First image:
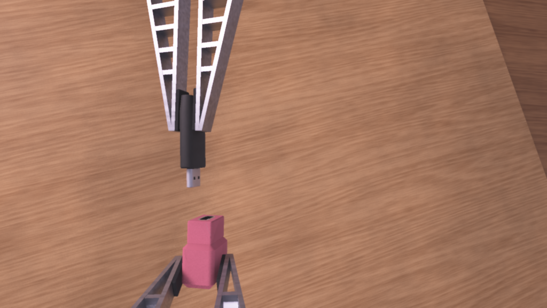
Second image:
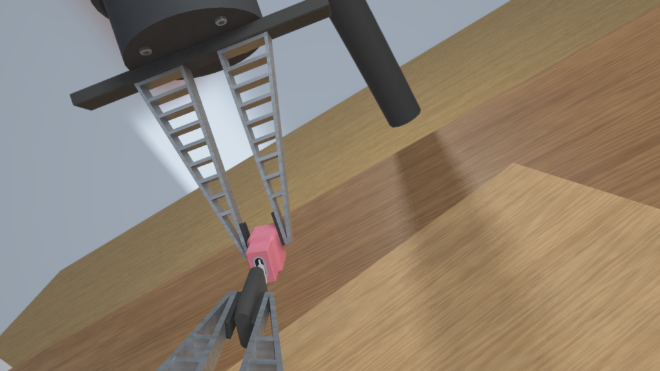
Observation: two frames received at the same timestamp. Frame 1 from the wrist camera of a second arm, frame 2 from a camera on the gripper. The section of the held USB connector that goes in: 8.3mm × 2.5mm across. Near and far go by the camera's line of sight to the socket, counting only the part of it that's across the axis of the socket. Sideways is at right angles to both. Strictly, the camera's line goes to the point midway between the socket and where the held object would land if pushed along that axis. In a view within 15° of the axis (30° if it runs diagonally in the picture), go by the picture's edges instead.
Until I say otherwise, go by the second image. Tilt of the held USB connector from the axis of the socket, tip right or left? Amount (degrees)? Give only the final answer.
1 degree left
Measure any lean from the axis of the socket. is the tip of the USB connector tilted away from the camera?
yes
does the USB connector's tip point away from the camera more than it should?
yes
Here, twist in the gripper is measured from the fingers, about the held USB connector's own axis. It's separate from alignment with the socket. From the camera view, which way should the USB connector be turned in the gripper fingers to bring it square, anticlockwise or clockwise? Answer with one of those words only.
clockwise
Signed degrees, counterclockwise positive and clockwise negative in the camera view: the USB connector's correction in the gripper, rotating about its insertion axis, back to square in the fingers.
-9°
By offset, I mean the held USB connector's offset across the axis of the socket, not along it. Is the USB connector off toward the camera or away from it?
toward
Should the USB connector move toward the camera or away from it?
away
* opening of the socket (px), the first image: [206, 218]
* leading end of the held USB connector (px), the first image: [193, 186]
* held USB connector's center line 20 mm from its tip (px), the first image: [193, 133]
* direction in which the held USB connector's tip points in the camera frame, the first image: [0.01, 1.00, -0.02]
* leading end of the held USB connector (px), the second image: [262, 273]
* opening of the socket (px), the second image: [260, 267]
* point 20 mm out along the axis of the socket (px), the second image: [250, 296]
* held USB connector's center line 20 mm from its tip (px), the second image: [252, 304]
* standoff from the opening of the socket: 12.1 mm
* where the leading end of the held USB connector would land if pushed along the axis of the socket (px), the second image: [267, 257]
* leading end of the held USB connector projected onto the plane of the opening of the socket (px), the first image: [192, 219]
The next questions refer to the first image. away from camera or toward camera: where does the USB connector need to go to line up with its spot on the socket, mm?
away from camera, 2.2 mm
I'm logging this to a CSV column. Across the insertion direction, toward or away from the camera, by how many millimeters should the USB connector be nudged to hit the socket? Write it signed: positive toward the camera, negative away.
-2.2
